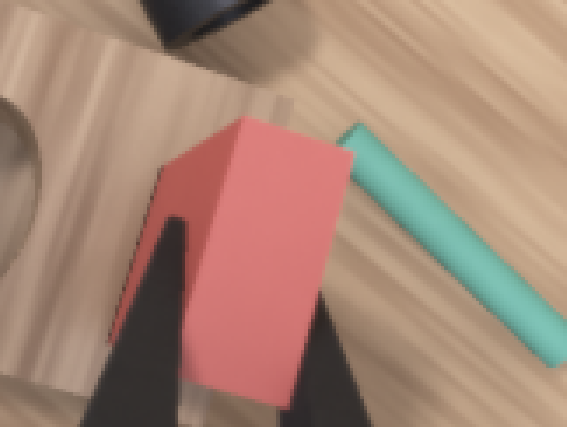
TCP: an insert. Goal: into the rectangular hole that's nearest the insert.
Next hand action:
It's lined up and straight, so guide it straight in.
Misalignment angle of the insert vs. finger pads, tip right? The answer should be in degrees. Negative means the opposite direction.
0
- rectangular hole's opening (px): (175, 264)
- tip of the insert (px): (177, 265)
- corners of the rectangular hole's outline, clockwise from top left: (161, 164), (241, 190), (190, 367), (106, 343)
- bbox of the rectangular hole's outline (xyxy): [106, 164, 241, 367]
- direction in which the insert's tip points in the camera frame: [-0.24, 0.18, 0.95]
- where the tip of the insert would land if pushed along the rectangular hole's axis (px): (175, 265)
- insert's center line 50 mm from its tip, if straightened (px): (231, 259)
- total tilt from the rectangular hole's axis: 0 degrees
